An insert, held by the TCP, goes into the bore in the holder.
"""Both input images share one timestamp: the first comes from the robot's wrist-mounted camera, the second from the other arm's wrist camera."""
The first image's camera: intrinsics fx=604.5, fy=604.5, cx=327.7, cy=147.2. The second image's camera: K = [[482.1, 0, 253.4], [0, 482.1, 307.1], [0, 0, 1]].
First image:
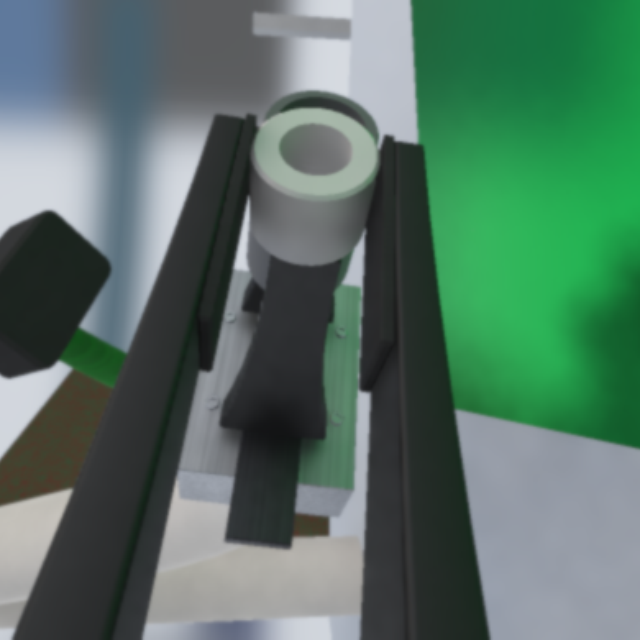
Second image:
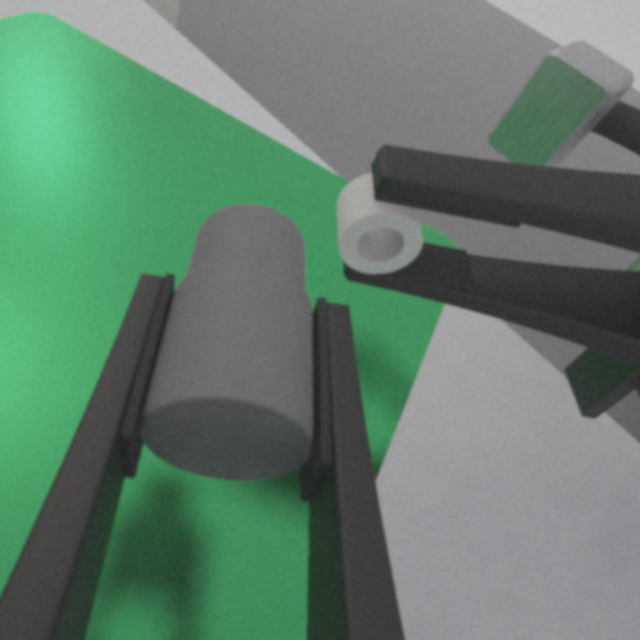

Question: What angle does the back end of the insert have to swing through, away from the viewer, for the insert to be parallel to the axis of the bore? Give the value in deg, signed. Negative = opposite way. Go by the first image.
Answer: 0

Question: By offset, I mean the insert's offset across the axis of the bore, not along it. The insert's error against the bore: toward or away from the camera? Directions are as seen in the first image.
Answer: Toward

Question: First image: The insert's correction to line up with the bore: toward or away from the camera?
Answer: Away
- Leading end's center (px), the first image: (307, 216)
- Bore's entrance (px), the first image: (321, 127)
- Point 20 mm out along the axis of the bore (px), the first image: (334, 58)
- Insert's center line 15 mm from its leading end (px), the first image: (314, 160)
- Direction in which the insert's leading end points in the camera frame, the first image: [-0.10, 0.71, 0.70]
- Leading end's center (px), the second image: (380, 245)
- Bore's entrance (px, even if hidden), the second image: (250, 248)
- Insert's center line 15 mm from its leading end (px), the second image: (375, 209)
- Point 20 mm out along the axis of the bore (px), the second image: (256, 201)
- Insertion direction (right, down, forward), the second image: [-0.08, 0.73, -0.68]
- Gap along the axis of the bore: 8.3 mm
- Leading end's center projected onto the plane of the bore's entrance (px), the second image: (383, 266)
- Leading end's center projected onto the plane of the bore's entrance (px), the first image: (302, 243)
